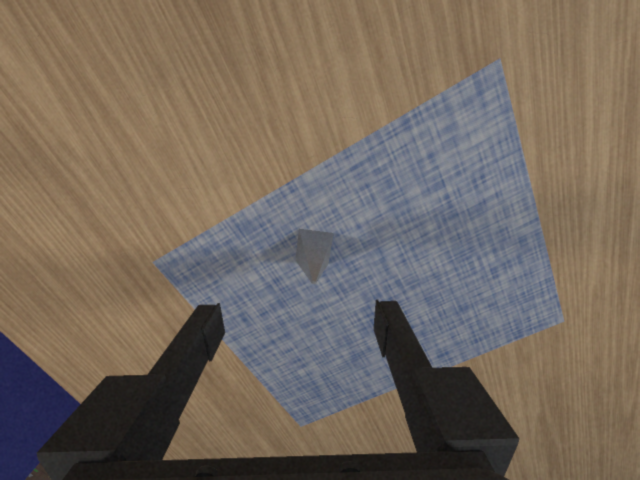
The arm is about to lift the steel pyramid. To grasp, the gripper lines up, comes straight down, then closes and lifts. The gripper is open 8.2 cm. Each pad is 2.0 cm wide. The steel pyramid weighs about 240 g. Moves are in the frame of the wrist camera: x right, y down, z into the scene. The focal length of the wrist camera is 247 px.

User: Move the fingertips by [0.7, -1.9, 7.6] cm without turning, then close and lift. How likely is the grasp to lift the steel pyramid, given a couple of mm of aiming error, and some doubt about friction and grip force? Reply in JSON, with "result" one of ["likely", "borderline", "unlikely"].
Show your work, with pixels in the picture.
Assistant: Open fingertips: [266, 266] and [362, 264]
Their height above the table: 4.4 cm
Way in: clear.
The fingers overlap it by 2.6 cm from their tips.
Width at the pads: 1.6 cm
Once gripped, the pads press on it about 15° from head-on.
Weight: about 240 g
Center of mass: [314, 254], 0.0 cm horizontally from the middle of where it's gripped
The pads can hold that.
Answer: {"result": "likely"}

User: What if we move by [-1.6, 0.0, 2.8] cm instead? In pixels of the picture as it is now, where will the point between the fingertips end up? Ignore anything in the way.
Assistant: [278, 303]

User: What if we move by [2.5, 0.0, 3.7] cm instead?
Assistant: [339, 299]

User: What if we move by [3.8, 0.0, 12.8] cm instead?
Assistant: [345, 279]
